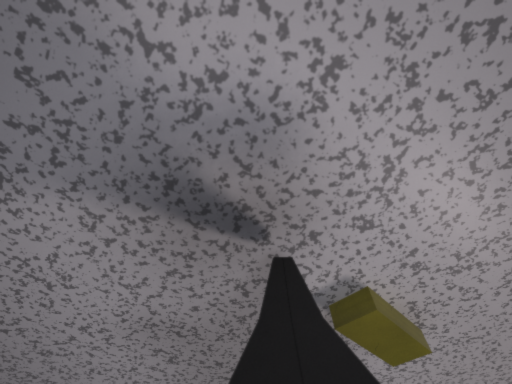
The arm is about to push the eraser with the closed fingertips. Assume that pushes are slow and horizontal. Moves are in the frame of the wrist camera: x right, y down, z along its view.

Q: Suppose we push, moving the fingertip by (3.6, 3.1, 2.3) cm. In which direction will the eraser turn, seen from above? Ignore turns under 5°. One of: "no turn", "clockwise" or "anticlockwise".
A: no turn
